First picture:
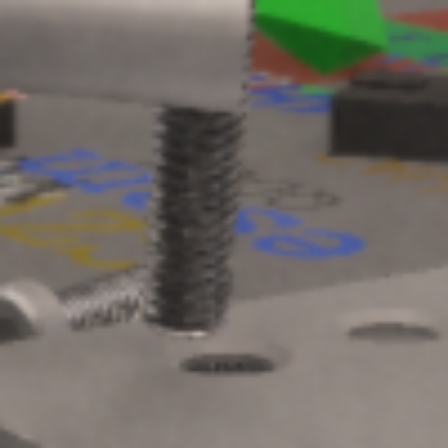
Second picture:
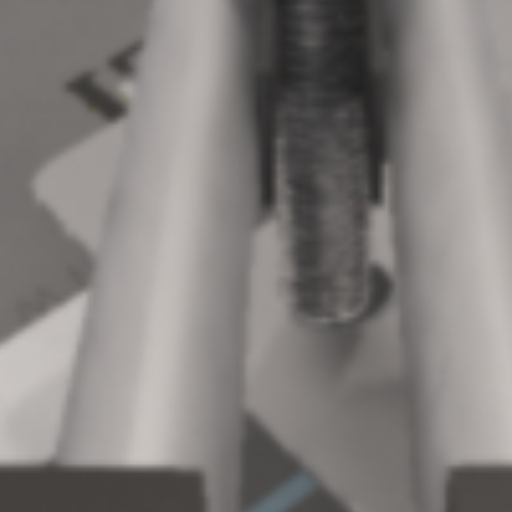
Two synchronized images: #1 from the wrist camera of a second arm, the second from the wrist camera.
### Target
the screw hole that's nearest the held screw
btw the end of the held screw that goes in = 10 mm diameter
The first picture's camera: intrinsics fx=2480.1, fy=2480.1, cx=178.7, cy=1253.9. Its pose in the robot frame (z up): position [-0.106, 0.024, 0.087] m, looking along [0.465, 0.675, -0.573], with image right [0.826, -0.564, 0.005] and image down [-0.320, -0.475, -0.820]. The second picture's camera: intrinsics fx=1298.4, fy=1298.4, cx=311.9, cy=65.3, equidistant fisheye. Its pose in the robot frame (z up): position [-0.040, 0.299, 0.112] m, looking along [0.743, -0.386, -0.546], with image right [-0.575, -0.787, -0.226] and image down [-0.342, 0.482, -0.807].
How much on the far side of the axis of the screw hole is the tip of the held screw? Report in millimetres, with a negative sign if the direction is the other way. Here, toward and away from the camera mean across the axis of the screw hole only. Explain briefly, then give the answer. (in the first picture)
The first picture: tip at [183, 319], screw hole at [228, 356]
The second picture: tip at [324, 296], screw hole at [344, 284]
Let g be the gap along the axis, d the offset away from the first picture's camera, and s the offset to the right in the first picture
s ≈ -4.9 mm
In the first picture it looks 3.8 mm out along the axis: 0.97 g + 0.26 d = 3.8
In the second picture it looks -2.4 mm across the axis (right is positive): -0.99 d + 0.16 s = -2.4
Solving: g = 3.5 mm, d = 1.6 mm
So: +1.6

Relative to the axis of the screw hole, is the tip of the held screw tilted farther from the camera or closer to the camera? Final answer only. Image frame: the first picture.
farther

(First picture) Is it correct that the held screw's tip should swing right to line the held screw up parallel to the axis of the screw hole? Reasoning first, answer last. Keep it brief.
Tip at [183, 319]
20 mm back along its center line: [198, 136]
If it were straight, that would be at [185, 122]
The difference has a component of 13.5 px right
At about 9.55 px/mm, that's 13.5 / 9.55 = 1.4 mm
Its rear end leans asin(1.4 / 20) = 4° that way, so its tip points left
So: yes
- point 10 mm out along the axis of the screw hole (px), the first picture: [229, 260]
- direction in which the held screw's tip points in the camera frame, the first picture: [-0.07, 0.68, 0.73]
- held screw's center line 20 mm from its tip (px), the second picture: [322, 142]
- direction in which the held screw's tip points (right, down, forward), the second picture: [0.01, 0.87, 0.50]
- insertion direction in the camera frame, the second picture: [0.23, 0.81, 0.55]
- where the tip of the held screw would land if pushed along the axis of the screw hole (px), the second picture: [331, 318]
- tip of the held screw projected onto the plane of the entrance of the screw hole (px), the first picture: [183, 351]

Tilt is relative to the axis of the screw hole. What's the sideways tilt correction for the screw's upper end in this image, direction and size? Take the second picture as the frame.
Left, 13°

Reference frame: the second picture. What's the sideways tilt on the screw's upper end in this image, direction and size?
Right, 13°
